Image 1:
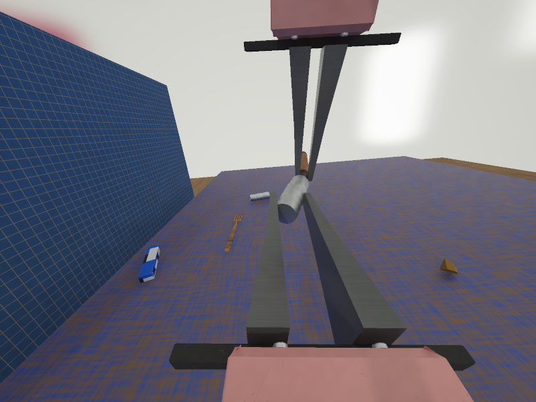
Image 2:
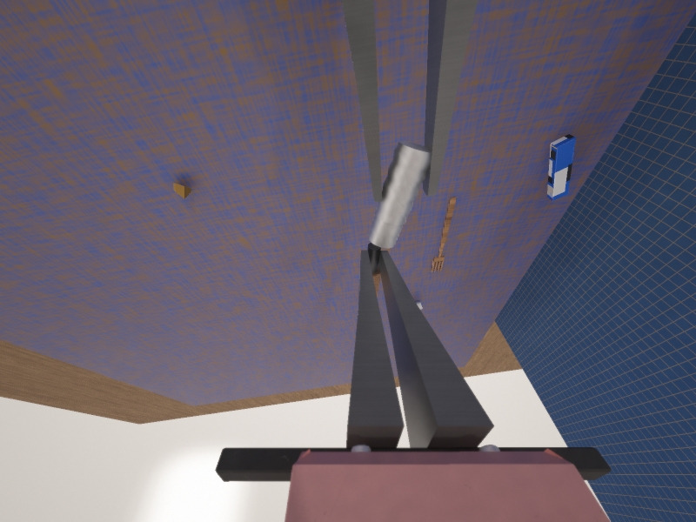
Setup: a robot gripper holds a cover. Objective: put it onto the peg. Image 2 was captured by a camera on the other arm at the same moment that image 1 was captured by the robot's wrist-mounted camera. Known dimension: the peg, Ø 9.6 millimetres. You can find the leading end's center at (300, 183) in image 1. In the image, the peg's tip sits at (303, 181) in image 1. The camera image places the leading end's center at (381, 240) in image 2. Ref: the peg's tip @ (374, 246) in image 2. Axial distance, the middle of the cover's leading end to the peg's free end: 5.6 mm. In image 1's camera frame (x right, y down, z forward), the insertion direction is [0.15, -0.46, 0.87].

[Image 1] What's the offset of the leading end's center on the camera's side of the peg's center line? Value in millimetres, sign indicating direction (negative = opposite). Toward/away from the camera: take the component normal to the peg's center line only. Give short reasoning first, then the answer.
Image 1: leading end at (300, 183), peg at (303, 181)
Image 2: leading end at (381, 240), peg at (374, 246)
Let g be the gap along the axis, d the offset away from image 1's camera, and s the offset to the right in image 1
s ≈ -4.0 mm
In image 1 it looks 1.2 mm out along the axis: 0.37 g + 0.93 d + 0.02 s = 1.2
In image 2 it looks 4.6 mm out along the axis: 0.8 g + 0.58 d - 0.16 s = 4.6
Solving: g = 5.6 mm, d = -0.8 mm
Final answer: 0.8

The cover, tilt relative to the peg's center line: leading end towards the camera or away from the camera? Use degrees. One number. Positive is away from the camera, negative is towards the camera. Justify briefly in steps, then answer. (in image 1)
Leading end at (300, 183)
50 mm back along its center line: (288, 206)
If it were straight, that would be at (300, 205)
The difference has a component of 2.1 px away from the camera
At about 0.99 px/mm, that's 2.1 / 0.99 = 2.1 mm
Its back end leans asin(2.1 / 50) = 2° that way, so its leading end points towards the camera
Final answer: -2

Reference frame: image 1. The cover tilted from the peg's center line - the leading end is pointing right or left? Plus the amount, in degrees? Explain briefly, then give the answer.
Leading end at (300, 183)
50 mm back along its center line: (288, 206)
If it were straight, that would be at (300, 205)
The difference has a component of 12.1 px left
At about 1.15 px/mm, that's 12.1 / 1.15 = 10.5 mm
Its back end leans asin(10.5 / 50) = 12° that way, so its leading end points right
Final answer: right, 12°
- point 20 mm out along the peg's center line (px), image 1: (304, 189)
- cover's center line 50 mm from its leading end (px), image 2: (408, 168)
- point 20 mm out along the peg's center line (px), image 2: (377, 222)
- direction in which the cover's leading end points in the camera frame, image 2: [-0.23, 0.77, 0.59]
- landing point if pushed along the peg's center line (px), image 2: (380, 246)
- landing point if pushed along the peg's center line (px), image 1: (300, 181)

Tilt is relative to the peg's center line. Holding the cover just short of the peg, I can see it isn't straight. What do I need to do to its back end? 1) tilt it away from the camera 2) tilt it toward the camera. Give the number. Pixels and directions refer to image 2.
2

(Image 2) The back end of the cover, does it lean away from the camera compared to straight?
Yes
